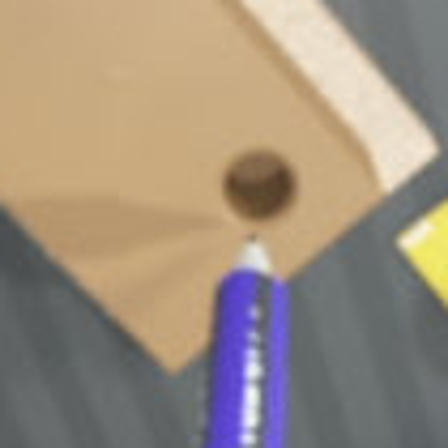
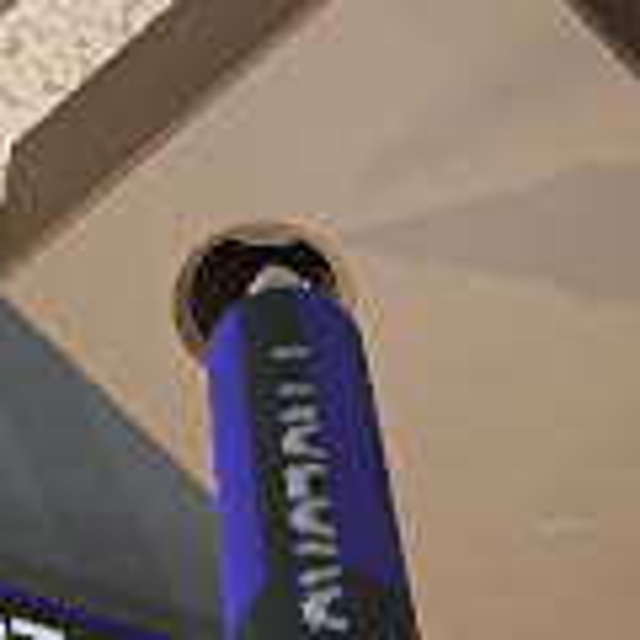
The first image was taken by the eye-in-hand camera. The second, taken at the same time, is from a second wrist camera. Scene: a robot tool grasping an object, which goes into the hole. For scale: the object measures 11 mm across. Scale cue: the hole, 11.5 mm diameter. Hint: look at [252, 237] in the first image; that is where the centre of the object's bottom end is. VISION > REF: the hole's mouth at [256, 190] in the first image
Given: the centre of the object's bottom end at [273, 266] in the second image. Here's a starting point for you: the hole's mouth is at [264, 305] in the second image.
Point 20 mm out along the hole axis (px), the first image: [261, 233]
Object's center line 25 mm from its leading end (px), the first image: [247, 315]
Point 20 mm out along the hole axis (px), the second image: [259, 433]
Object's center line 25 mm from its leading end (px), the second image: [289, 387]
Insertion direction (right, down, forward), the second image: [0.08, -0.58, 0.81]
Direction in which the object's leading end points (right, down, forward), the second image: [0.02, -0.47, 0.88]
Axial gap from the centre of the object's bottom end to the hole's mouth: 5.4 mm
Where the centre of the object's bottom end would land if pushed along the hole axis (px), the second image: [274, 233]
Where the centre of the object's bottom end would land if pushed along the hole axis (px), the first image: [251, 225]
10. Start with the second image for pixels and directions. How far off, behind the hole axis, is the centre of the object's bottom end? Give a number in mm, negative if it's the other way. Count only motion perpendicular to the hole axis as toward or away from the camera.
-6.0
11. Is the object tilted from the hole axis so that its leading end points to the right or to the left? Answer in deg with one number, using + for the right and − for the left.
-3
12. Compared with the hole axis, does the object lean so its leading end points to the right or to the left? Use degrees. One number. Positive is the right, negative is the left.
-3
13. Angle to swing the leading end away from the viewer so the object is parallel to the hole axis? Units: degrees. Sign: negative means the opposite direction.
-7
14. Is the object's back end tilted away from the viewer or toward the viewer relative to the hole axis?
Toward
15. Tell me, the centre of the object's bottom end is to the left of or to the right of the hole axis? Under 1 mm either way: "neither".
neither
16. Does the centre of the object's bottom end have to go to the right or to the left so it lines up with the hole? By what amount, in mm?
0.6 mm left
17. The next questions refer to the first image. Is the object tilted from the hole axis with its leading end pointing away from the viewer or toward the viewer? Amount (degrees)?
7° toward
